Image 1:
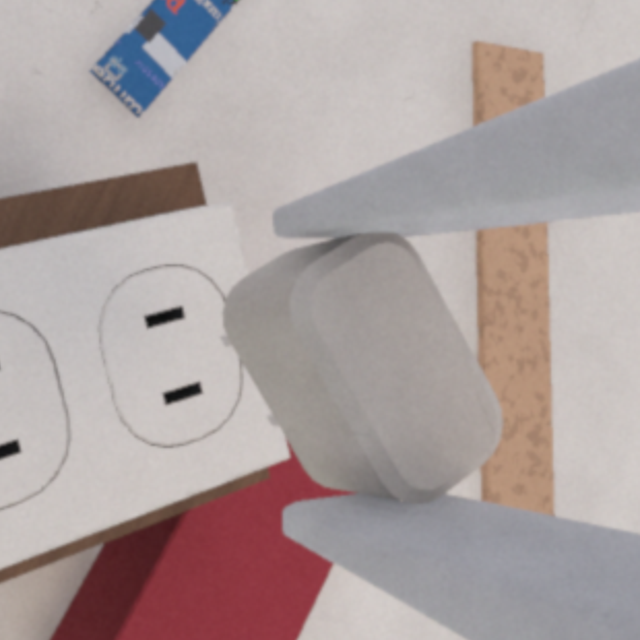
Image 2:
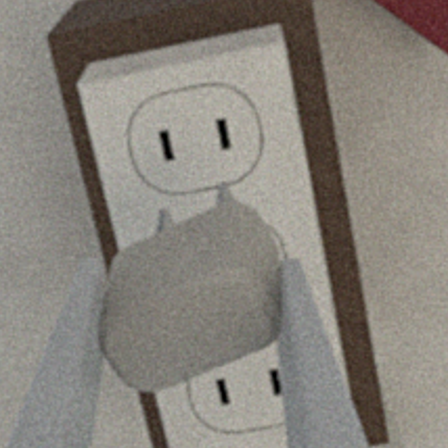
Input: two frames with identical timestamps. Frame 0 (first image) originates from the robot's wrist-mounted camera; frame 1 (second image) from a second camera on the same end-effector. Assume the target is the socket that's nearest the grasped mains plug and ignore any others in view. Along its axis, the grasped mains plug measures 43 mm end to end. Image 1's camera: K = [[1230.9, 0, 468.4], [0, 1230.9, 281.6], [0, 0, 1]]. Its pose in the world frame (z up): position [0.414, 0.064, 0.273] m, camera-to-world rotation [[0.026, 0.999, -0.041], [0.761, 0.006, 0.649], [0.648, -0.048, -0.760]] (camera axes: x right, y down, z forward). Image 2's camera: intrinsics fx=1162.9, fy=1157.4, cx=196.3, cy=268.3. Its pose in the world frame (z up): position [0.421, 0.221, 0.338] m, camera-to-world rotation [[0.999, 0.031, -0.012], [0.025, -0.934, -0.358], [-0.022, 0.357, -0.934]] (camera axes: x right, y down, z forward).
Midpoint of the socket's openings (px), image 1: x=173, y=355
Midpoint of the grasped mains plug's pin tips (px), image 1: x=263, y=369
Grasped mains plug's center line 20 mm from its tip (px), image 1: x=321, y=368
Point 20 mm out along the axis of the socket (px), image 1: x=236, y=354
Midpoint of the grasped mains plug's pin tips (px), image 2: x=200, y=208
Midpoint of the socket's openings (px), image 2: x=195, y=140
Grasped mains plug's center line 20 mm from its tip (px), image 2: x=194, y=261
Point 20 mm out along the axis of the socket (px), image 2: x=192, y=165
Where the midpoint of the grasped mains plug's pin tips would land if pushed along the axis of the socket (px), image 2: x=203, y=159
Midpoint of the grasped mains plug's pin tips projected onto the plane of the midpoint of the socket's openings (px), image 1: x=149, y=368

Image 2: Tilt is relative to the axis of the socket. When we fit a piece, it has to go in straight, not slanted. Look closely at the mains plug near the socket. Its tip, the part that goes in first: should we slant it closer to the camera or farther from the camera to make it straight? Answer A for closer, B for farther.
B

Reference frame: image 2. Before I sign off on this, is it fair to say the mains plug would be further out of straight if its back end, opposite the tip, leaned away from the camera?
Yes

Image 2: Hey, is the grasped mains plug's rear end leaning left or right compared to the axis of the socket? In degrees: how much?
Left, 0.6°

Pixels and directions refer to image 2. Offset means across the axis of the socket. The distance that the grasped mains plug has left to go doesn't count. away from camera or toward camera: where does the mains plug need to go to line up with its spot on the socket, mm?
toward camera, 4.2 mm

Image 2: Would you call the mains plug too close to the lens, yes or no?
No

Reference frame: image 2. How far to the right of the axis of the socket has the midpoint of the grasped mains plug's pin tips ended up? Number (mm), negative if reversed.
2.1

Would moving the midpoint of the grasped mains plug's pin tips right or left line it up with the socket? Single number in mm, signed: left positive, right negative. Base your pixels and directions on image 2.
2.1

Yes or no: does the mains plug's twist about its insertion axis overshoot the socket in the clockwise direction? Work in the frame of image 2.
No

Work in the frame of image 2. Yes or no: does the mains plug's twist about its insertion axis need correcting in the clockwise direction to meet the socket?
Yes

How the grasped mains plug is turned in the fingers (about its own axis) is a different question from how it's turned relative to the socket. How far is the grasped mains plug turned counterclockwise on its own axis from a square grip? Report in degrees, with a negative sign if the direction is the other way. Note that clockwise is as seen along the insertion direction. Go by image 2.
28.6
